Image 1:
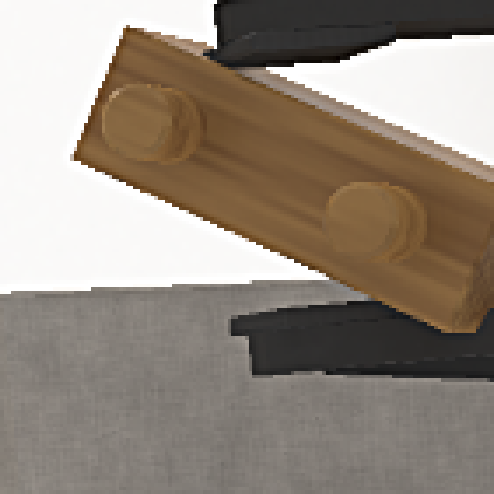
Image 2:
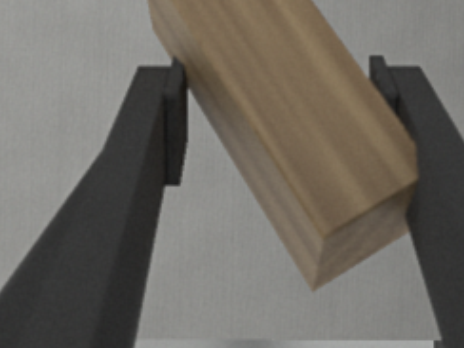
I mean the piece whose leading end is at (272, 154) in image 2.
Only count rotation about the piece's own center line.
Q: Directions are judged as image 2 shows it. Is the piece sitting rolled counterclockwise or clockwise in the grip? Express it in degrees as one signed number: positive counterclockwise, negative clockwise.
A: 31
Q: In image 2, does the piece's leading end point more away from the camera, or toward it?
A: away
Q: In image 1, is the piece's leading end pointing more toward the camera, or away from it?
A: toward
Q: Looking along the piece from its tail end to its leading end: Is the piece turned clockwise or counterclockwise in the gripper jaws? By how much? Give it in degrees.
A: counterclockwise, 31°
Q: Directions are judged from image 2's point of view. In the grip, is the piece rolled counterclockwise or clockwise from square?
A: counterclockwise
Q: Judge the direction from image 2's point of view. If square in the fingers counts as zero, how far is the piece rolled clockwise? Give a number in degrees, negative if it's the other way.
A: -31
